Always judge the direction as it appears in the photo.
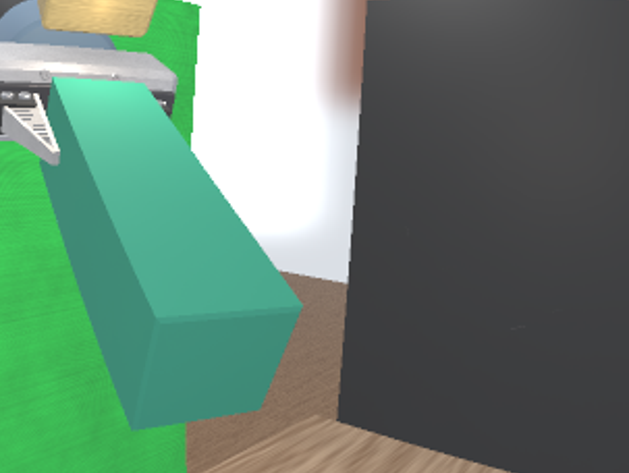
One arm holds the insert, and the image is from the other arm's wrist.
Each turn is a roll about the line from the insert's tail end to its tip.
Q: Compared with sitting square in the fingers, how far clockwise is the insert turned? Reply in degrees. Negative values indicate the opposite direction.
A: 0
